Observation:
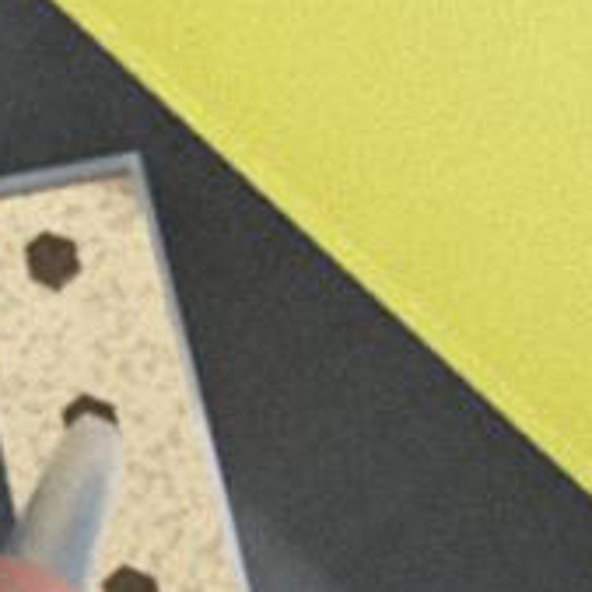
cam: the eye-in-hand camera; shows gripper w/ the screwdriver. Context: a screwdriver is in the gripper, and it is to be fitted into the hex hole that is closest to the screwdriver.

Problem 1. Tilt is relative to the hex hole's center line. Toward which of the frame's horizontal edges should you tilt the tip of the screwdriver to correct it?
Toward the top edge
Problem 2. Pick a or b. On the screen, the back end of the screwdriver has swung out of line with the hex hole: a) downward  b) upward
b
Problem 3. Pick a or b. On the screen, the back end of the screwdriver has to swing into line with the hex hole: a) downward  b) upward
a
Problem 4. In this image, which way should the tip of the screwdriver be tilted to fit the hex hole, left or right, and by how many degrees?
Left, 6 degrees
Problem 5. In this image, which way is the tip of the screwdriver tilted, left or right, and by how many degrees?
Right, 6 degrees
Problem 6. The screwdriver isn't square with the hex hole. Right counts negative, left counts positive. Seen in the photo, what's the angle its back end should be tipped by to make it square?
-6°
